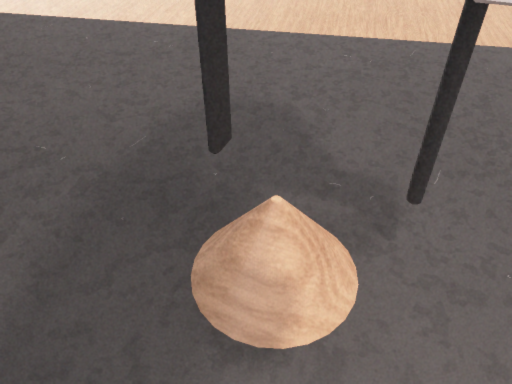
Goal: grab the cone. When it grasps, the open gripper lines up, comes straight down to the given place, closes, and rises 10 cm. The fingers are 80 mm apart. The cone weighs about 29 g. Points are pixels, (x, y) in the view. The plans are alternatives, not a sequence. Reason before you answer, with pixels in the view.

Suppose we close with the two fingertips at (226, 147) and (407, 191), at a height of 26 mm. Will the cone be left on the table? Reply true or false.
Way in: clear.
Between the pads: nothing. They close 18 mm to the side of it.
Answer: true

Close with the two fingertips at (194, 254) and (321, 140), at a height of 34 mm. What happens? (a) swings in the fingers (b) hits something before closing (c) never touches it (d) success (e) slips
Way in: clear.
The fingers overlap it by 5 mm from their tips.
They meet a corner or a slope.
That's too steep for friction to hold.
Answer: e
